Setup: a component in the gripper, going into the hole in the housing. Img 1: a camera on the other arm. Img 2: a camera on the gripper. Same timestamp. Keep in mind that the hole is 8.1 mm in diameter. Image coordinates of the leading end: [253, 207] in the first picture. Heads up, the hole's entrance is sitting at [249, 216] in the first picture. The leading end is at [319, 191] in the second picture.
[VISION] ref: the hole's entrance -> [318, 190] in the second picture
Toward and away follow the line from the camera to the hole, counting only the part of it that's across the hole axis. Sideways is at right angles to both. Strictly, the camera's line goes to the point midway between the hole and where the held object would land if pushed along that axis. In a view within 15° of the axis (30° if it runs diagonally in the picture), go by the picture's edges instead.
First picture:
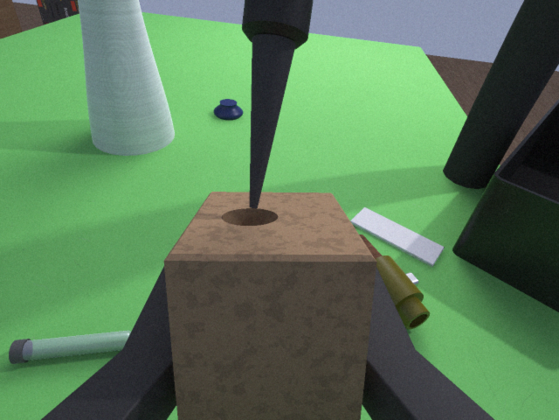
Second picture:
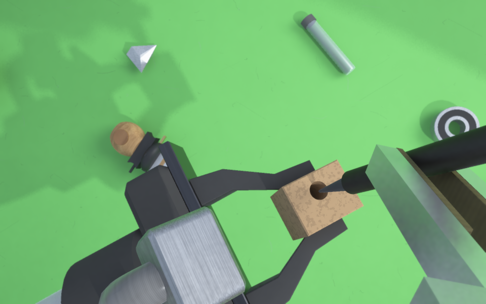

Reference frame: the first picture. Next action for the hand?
Swing the component's rear end 7.5° left and 8.3° closer to the camera, pivoting on its leading end. Then slide it straight in.
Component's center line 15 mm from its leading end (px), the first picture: [266, 98]
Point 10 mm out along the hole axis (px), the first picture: [249, 146]
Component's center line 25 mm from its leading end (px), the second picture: [354, 181]
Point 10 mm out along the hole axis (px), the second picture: [326, 185]
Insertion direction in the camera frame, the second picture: [-0.15, 0.28, 0.95]
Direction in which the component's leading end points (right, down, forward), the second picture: [-0.33, 0.23, 0.91]
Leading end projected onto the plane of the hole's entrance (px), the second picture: [318, 192]
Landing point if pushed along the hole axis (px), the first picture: [253, 217]

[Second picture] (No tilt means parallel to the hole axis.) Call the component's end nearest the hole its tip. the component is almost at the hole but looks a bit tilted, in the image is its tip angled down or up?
its tip is angled up.

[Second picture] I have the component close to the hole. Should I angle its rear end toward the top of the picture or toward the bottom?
Top
